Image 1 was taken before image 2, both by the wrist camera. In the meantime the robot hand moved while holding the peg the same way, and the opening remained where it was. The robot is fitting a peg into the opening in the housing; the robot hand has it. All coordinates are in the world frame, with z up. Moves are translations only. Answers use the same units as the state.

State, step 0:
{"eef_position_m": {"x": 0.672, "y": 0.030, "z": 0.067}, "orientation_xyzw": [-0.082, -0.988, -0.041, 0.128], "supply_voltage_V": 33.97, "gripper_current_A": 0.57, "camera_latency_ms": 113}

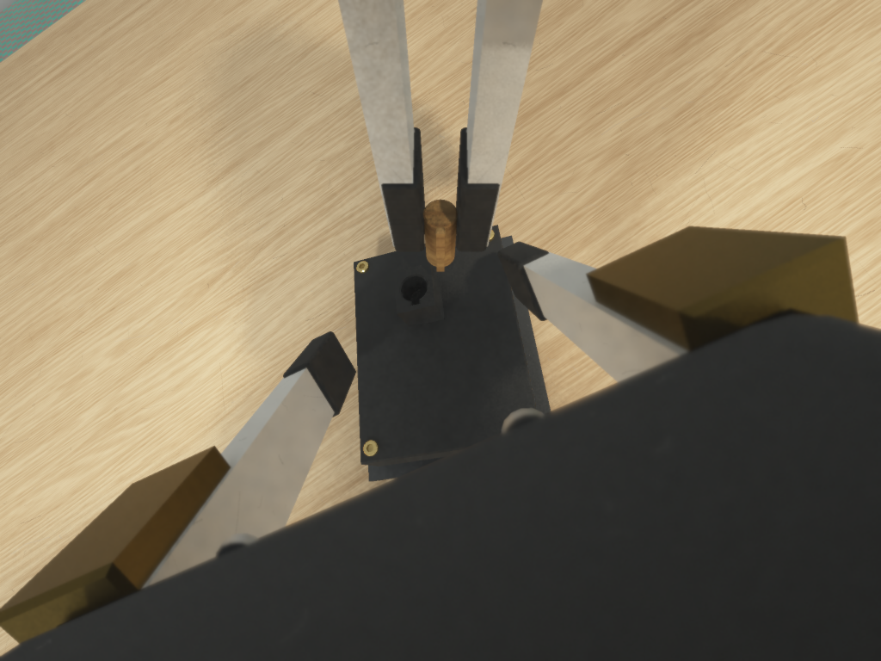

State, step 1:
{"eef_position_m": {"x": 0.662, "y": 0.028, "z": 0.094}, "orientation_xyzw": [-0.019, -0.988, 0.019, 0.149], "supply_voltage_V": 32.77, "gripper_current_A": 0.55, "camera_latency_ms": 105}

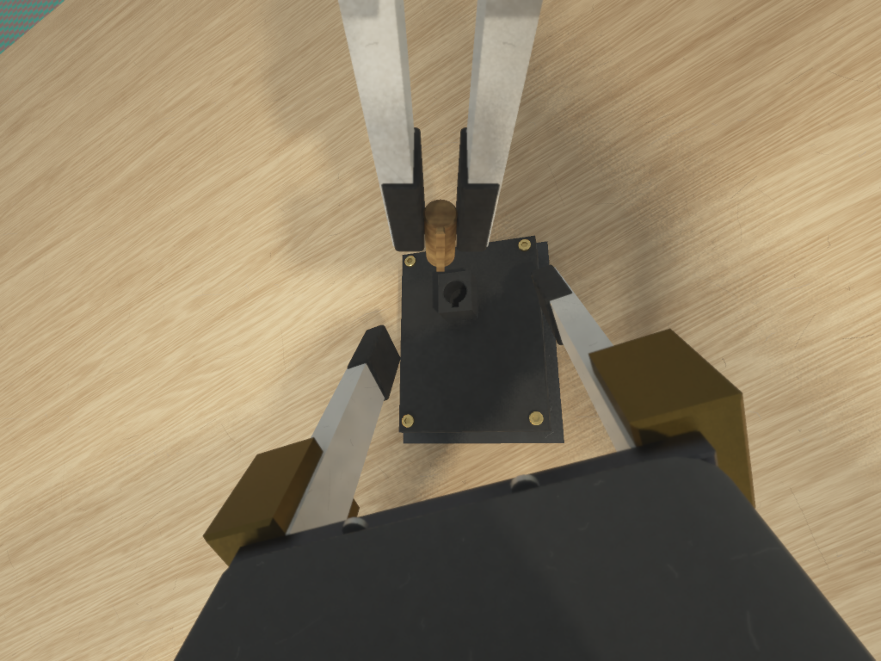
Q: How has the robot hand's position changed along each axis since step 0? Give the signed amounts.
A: {"x": -0.010, "y": -0.002, "z": 0.027}
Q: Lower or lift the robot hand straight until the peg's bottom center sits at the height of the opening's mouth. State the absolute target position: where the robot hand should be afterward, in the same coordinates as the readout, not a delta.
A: {"x": 0.662, "y": 0.028, "z": 0.056}
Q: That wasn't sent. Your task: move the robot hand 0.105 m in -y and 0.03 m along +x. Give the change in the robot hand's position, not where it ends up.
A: {"x": 0.030, "y": -0.105, "z": 0.000}
